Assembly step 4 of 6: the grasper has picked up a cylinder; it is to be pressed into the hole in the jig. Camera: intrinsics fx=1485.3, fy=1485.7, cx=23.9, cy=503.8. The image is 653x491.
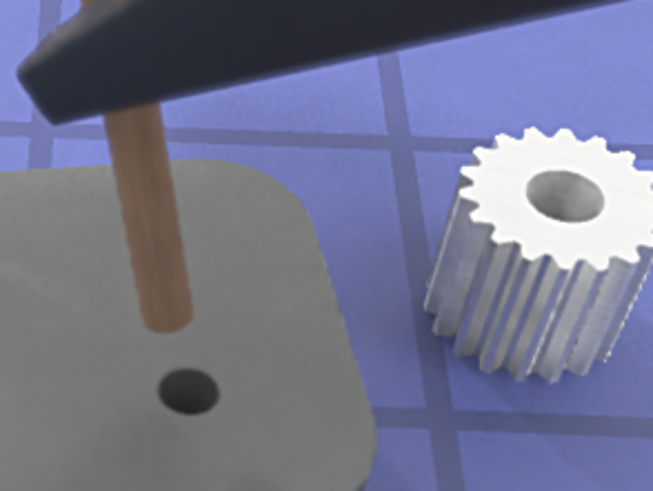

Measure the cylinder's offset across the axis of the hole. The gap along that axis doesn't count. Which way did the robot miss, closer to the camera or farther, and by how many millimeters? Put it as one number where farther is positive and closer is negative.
+1 mm

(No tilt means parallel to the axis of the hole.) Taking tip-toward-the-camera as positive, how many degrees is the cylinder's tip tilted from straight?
5 degrees

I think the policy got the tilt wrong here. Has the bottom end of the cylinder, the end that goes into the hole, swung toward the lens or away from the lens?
toward

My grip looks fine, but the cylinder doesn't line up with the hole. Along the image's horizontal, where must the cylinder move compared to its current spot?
To the right of it.

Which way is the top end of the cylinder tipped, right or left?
It's tipped left.
